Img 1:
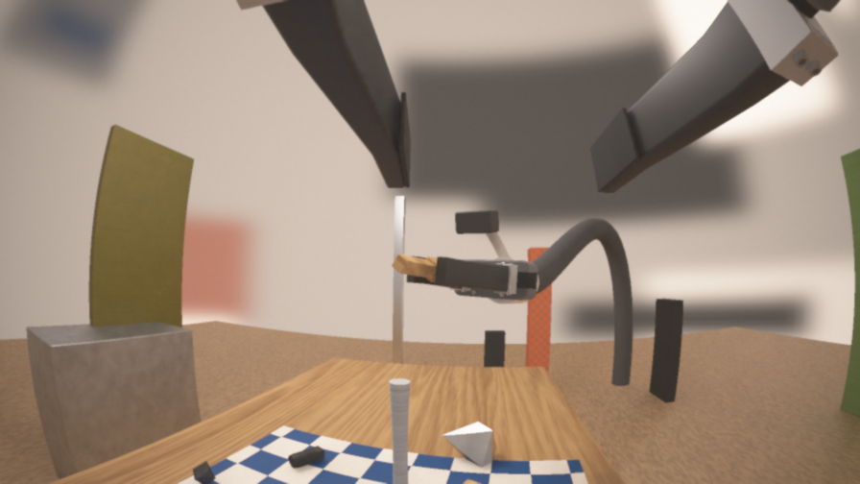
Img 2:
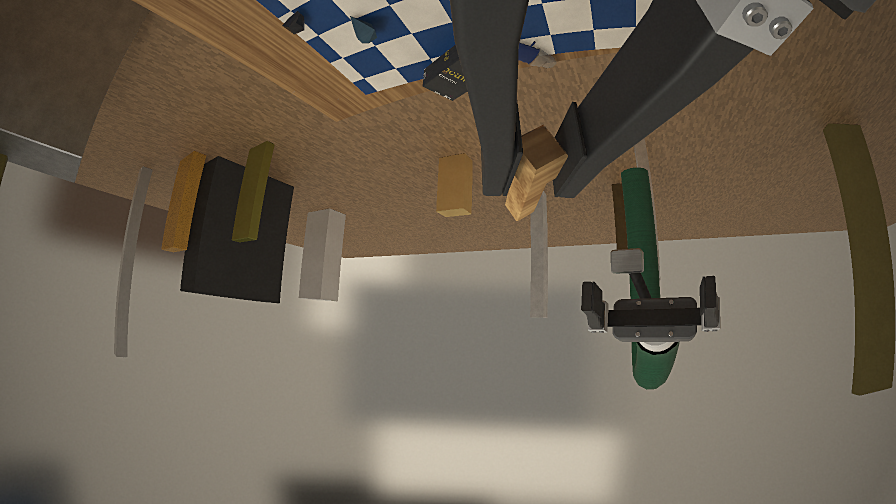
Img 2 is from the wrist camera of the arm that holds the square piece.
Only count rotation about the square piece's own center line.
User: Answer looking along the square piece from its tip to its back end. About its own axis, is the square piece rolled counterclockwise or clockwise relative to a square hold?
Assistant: clockwise
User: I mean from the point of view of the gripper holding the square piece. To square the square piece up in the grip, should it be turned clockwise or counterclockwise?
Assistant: clockwise
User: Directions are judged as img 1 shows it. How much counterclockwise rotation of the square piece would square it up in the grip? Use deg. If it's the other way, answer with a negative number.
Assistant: +30.4
